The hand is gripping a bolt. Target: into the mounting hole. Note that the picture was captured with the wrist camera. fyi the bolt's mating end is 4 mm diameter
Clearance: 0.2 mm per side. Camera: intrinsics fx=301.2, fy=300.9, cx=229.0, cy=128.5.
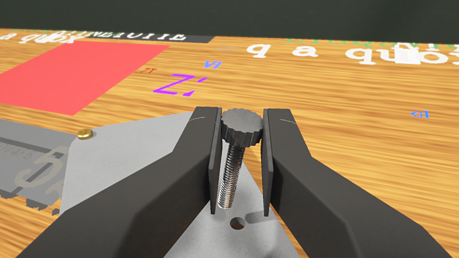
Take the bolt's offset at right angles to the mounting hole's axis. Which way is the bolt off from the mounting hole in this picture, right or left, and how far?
Left, 3.5 mm
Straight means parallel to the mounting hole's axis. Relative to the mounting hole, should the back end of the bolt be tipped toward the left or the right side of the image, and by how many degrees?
Toward the left side, 8.8 degrees
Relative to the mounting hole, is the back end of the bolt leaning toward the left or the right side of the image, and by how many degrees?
Toward the right side, 8.8 degrees
